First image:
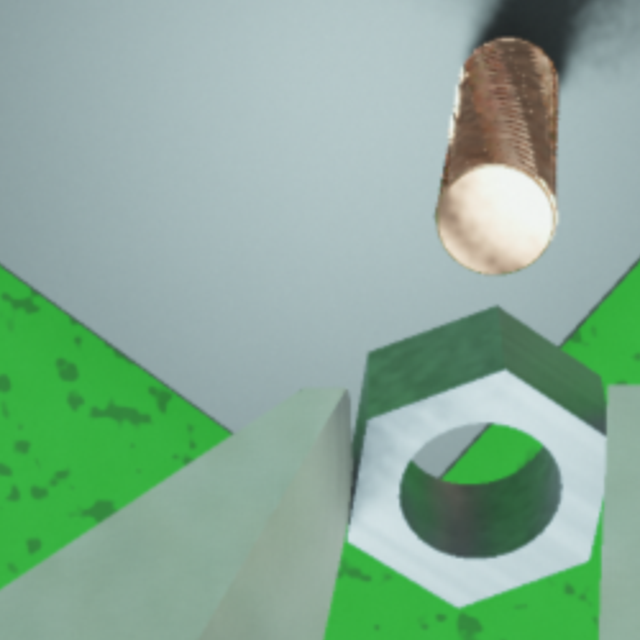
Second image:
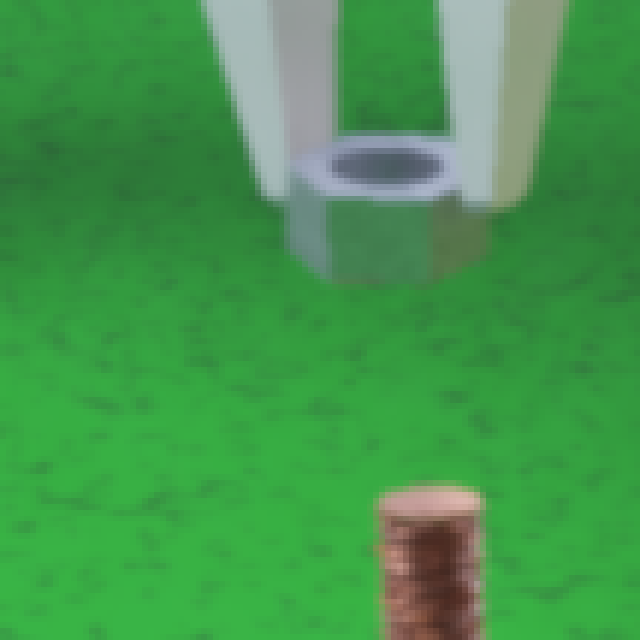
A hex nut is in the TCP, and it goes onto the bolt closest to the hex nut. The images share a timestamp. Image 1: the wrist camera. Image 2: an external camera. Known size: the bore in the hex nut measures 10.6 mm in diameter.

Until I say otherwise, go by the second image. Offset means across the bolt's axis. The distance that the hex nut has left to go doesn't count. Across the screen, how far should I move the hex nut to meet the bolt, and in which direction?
3 mm to the right

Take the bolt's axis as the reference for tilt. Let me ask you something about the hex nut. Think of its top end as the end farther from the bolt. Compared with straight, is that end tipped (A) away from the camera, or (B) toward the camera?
B

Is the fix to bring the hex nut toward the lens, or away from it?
Away from the lens, 5 mm.

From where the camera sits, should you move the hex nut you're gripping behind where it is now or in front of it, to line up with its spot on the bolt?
Behind
